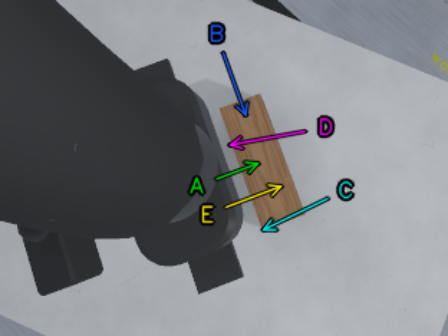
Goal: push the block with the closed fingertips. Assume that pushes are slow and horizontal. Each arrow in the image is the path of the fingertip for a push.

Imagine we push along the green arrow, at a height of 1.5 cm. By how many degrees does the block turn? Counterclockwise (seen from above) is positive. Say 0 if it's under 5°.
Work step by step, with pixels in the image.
The push goes from [216, 179] to [257, 163].
In the image, it goes mostly right.
The center of mass is at [262, 161].
The push's line passes through the center of mass.
Pushing right, through the center of mass, slides it with almost no turn.
Answer: 0
